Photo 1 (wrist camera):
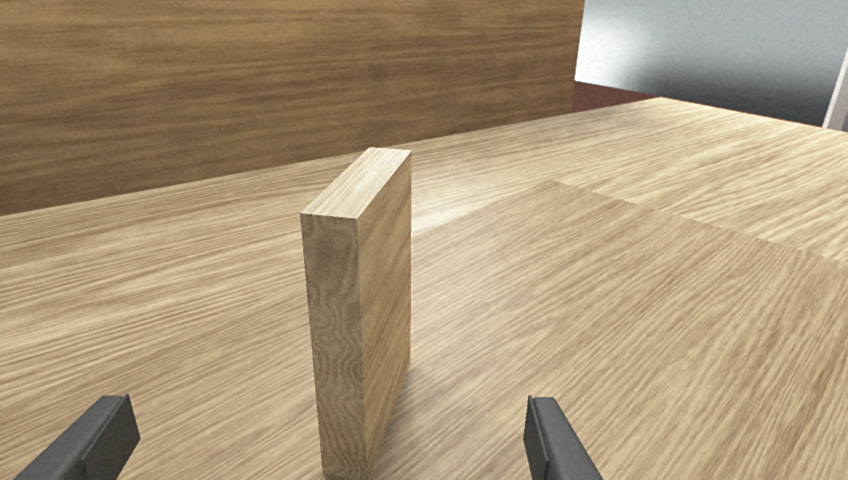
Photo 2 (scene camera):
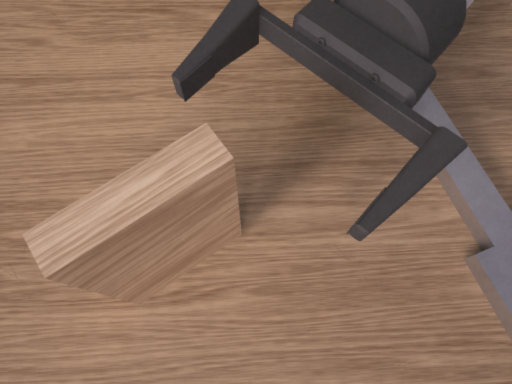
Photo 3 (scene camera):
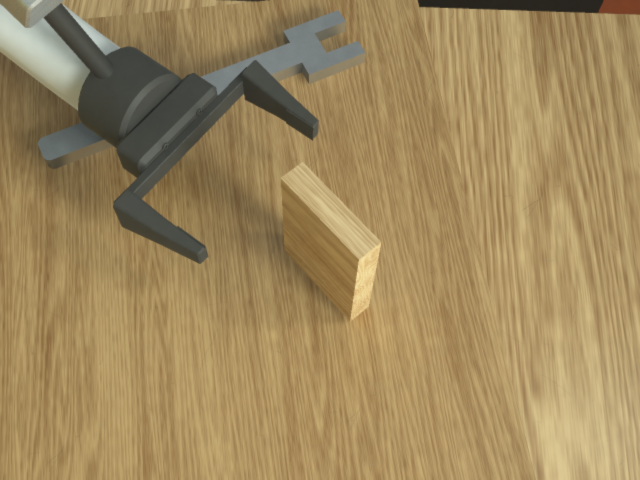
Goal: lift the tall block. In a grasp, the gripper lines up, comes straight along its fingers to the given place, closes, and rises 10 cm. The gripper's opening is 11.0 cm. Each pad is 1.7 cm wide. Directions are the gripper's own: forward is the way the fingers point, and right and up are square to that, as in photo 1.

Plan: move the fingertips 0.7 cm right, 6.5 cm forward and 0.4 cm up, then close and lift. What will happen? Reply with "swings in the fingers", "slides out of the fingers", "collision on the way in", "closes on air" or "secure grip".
secure grip
